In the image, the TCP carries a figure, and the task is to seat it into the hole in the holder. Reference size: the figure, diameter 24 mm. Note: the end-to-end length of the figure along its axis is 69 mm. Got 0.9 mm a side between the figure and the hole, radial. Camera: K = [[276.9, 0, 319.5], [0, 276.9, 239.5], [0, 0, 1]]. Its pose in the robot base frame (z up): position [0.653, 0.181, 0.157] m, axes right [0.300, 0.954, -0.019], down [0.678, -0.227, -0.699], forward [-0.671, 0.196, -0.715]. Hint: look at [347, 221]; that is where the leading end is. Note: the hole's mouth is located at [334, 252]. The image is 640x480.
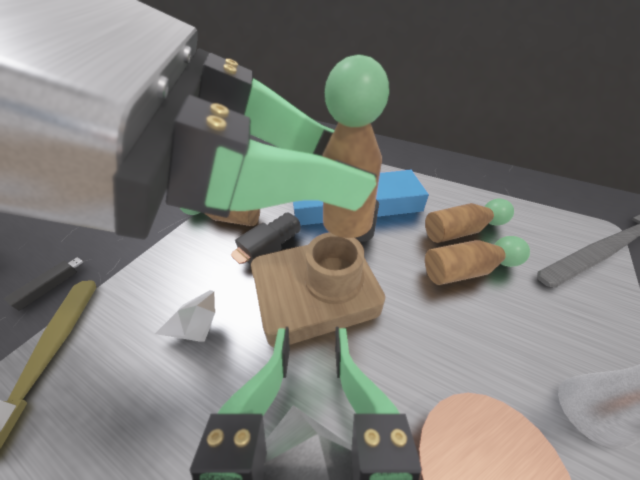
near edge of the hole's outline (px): [333, 270]
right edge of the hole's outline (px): [357, 253]
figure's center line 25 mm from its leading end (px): [350, 177]
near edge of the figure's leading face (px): [347, 237]
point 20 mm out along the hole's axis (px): [335, 226]
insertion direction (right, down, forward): [0.02, 0.70, 0.72]
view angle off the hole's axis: 42°
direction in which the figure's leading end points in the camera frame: [0.02, 0.70, 0.72]
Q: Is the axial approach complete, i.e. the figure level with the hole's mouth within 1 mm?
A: no
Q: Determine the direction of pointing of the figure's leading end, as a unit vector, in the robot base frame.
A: [0.00, 0.00, -1.00]
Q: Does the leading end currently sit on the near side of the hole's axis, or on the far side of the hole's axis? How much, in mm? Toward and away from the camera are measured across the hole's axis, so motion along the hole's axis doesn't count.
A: 2.3 mm to the near side
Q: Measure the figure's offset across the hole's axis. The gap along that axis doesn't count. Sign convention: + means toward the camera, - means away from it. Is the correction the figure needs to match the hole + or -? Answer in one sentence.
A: The correction is -.
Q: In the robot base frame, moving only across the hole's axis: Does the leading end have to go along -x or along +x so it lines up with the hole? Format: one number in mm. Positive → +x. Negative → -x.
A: -4.3
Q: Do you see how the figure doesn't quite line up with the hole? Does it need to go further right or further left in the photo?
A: It needs to go further left.
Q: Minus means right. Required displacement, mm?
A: 5.8 mm
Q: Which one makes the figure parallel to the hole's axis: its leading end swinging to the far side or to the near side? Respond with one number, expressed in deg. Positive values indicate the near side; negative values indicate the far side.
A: 0
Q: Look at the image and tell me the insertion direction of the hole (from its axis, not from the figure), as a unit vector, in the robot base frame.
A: [0.00, 0.00, -1.00]
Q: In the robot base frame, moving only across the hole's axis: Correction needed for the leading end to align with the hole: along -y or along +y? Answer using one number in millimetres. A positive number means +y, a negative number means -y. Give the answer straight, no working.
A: -4.4
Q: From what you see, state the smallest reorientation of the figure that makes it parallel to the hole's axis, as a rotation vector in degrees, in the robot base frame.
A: [0, 0, 0]
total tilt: 0°
